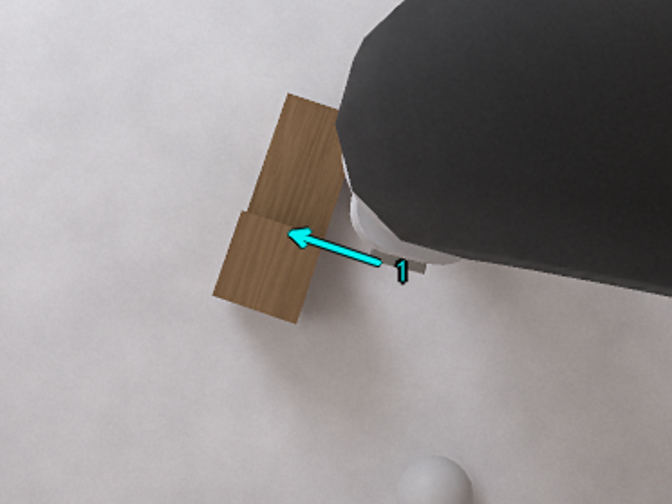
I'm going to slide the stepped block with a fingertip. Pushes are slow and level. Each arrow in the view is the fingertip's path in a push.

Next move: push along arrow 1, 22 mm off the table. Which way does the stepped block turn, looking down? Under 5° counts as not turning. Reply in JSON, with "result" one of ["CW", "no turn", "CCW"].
{"result": "no turn"}
